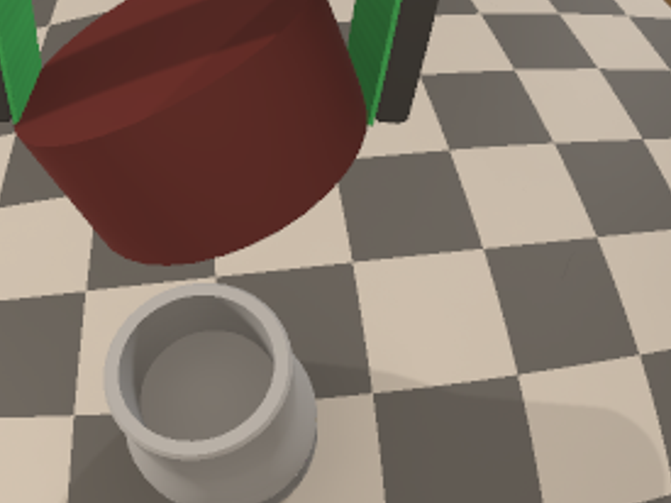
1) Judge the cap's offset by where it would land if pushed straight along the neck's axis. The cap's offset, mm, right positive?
18 mm

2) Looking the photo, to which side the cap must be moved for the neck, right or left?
Left

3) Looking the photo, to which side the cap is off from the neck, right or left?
Right

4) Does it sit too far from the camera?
Yes.

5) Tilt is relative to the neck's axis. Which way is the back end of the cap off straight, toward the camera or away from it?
Away from the camera, by 13°.

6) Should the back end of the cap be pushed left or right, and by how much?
Right, 12°

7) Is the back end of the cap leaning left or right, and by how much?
Left, 12°
